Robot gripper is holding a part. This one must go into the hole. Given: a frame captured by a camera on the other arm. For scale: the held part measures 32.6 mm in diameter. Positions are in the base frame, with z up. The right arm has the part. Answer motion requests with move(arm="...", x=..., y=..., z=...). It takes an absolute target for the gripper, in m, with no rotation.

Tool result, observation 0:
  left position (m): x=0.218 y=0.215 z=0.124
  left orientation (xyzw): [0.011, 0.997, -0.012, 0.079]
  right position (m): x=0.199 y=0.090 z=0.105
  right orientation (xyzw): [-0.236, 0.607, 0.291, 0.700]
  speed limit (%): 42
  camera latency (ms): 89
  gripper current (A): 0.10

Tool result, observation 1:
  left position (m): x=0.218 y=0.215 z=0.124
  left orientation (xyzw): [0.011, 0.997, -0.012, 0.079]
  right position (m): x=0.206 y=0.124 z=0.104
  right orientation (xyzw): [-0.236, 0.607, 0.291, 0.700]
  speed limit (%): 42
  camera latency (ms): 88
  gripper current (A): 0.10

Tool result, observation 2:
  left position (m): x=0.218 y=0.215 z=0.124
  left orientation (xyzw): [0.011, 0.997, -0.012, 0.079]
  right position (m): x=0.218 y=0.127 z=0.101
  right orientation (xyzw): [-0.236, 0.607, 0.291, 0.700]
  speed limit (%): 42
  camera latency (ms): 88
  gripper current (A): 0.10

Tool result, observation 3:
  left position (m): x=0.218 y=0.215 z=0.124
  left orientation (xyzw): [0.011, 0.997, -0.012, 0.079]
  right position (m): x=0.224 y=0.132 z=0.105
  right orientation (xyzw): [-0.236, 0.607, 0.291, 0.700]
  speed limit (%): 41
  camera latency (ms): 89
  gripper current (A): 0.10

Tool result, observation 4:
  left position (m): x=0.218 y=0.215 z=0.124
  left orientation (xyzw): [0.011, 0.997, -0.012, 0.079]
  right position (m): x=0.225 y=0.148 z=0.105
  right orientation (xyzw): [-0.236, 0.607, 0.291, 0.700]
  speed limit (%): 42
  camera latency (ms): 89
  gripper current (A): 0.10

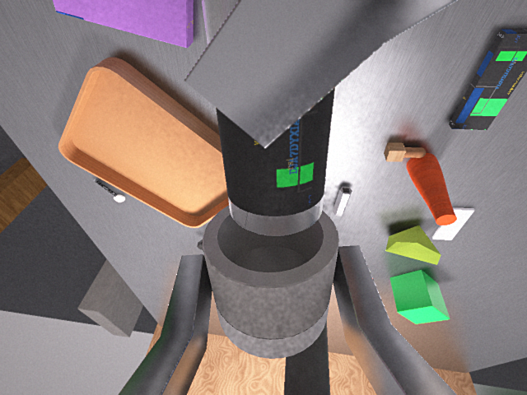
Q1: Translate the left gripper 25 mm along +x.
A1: move(arm="left", x=0.243, y=0.215, z=0.124)
